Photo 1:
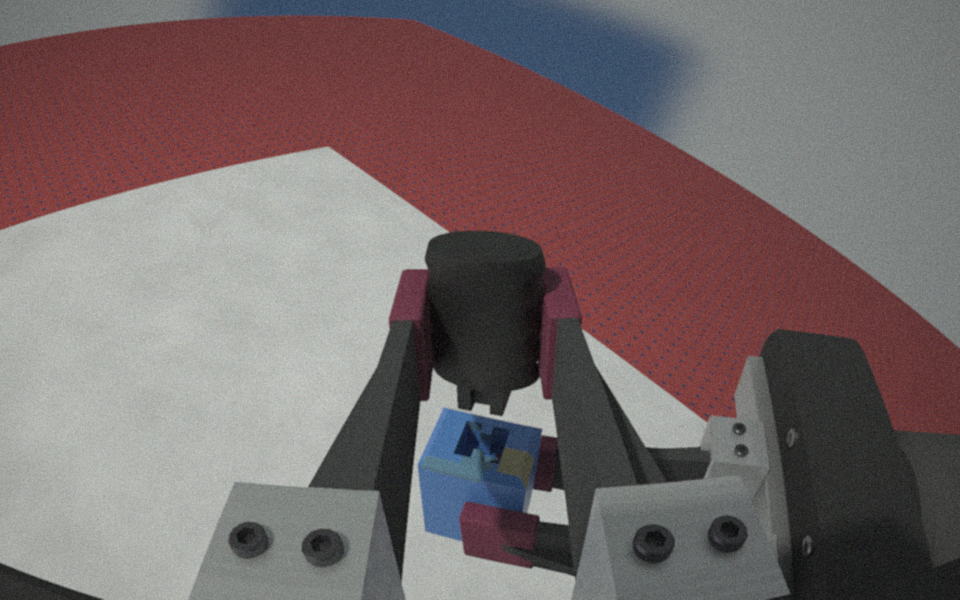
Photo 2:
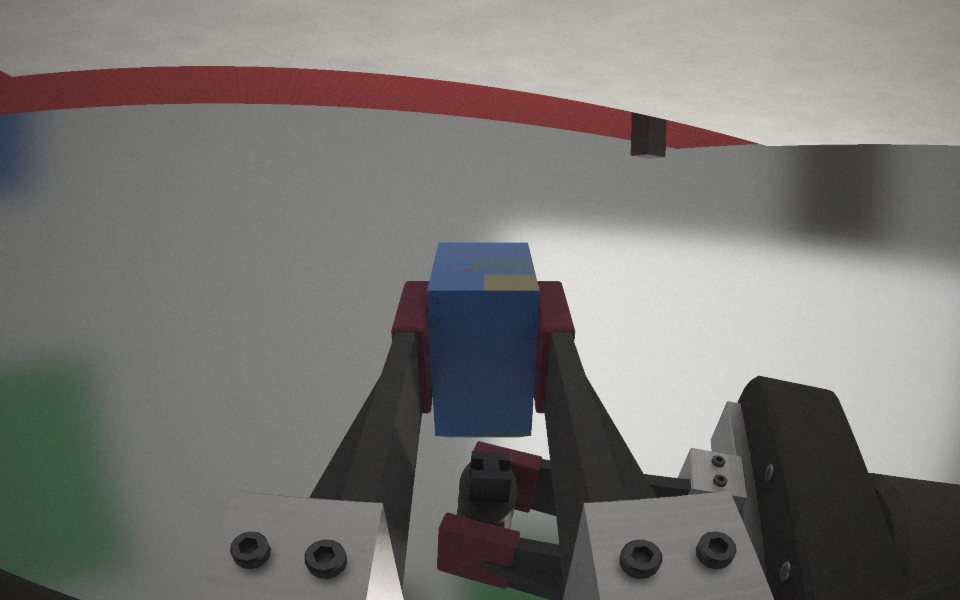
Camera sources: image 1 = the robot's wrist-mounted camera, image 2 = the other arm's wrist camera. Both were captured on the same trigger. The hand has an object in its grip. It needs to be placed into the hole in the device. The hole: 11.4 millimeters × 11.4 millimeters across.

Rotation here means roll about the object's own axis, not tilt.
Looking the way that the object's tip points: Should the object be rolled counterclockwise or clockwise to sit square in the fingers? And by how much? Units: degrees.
counterclockwise, 15°
